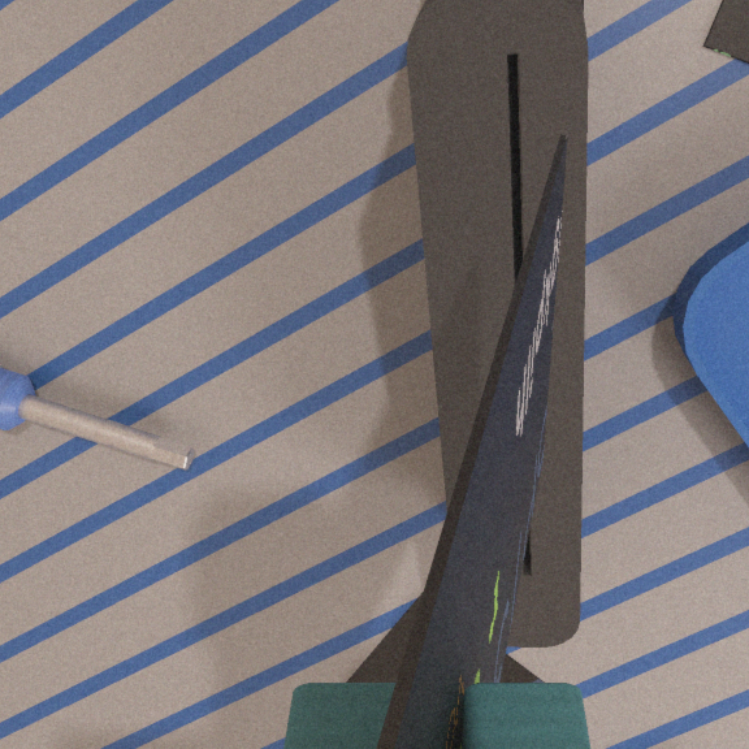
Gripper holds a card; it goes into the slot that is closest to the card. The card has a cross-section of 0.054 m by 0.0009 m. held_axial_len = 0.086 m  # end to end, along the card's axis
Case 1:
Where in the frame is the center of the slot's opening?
[516, 212]
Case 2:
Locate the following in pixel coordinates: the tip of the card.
[551, 315]
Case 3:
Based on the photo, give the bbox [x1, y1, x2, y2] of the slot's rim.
[507, 59, 524, 341]
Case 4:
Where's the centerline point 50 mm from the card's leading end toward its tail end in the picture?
[490, 581]
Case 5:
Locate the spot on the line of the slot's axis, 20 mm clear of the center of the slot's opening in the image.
[513, 263]
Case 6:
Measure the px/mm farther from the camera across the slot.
5.3
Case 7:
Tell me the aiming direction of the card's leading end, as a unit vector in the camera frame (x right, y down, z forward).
[0.22, -0.56, 0.80]
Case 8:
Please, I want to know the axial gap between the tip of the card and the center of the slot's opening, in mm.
37.2 mm
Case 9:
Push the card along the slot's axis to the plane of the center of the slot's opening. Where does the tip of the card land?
[550, 210]
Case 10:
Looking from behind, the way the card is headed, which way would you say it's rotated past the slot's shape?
Clockwise.
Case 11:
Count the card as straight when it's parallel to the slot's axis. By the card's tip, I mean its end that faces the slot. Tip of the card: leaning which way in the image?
Right
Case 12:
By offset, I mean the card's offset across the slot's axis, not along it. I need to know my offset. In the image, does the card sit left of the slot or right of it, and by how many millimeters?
Right of it, 5.9 mm
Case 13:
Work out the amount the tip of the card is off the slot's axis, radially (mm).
5.9 mm
